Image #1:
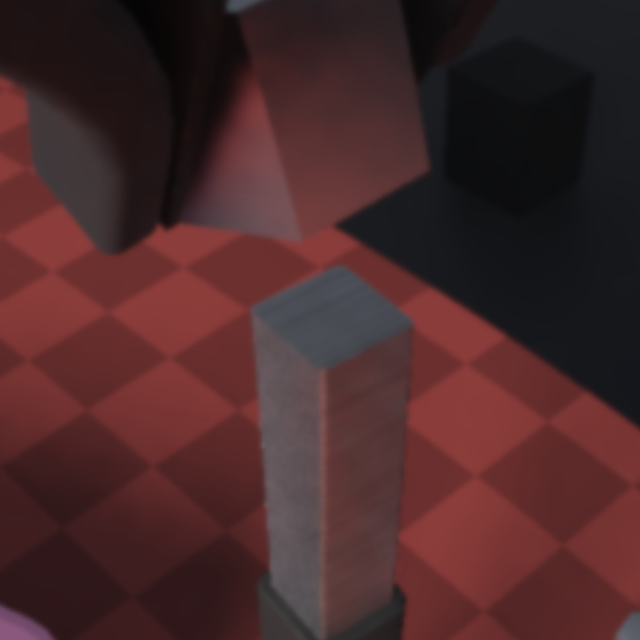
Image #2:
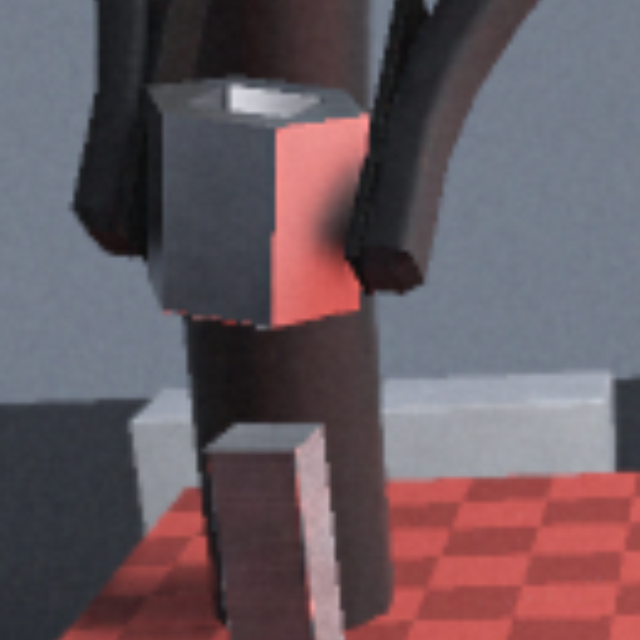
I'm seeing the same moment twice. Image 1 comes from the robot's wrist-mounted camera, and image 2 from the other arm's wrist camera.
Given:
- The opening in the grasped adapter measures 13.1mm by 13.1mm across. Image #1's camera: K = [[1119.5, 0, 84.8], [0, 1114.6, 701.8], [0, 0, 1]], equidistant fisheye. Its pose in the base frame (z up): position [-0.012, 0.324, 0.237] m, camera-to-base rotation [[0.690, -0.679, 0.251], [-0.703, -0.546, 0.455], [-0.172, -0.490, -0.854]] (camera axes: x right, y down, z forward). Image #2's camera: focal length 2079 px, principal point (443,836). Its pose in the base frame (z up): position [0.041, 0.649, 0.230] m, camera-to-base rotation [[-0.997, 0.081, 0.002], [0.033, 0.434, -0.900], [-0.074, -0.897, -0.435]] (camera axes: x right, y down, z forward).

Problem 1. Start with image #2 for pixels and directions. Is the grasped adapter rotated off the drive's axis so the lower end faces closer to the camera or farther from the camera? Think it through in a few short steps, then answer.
If it were straight, the grasped adapter would be seen about 79° from end-on
It's seen about 74° from end-on
Its upper end leans 79 - 74 = 5° closer to the camera, so its lower end points farther from the camera
Answer: Farther

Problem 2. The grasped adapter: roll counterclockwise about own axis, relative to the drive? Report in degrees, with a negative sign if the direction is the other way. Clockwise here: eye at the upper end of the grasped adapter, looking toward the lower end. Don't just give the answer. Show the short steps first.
Across its lower end, its midline runs from (153,279) to (352,309)
Matched to the drive, that would run from (152,280) to (353,308)
So it's rolled about 2° clockwise
Answer: -2

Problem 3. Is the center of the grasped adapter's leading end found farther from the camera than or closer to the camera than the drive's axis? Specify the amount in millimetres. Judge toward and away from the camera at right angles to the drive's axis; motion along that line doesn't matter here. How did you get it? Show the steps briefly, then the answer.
Image #2: lower end at (252,294), drive at (264,436)
Image #1: lower end at (287,152), drive at (331,315)
Let g be the gap along the axis, d the offset away from image #2's camera, and s the offset to the right in image #2
s ≈ 0.5 mm
In image #2 it looks 17.7 mm out along the axis: 0.97 g + 0.25 d = 17.7
In image #1 it looks -3.8 mm across the axis (right is positive): 0.84 d - 0.54 s = -3.8
Solving: g = 19.3 mm, d = -4.2 mm
Answer: 4.2 mm closer

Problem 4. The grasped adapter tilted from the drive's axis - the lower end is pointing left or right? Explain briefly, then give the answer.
Lower end at (252,294)
20 mm back along its center line: (255,131)
If it were straight, that would be at (233,128)
The difference has a component of 21.3 px right
At about 8.23 px/mm, that's 21.3 / 8.23 = 2.6 mm
Its upper end leans asin(2.6 / 20) = 7° that way, so its lower end points left
Answer: Left

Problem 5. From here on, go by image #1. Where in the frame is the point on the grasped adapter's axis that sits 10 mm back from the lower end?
(263,66)

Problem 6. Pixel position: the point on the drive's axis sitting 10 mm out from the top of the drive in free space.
(330,240)

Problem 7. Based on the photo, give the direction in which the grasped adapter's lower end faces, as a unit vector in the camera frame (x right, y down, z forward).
[0.33, 0.44, 0.84]

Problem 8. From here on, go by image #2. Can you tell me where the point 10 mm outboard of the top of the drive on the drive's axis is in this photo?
(255,361)

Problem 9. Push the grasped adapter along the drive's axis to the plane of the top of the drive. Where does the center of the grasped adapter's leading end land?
(268,444)

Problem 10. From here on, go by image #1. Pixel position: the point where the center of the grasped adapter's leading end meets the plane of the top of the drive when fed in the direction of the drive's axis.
(296,303)
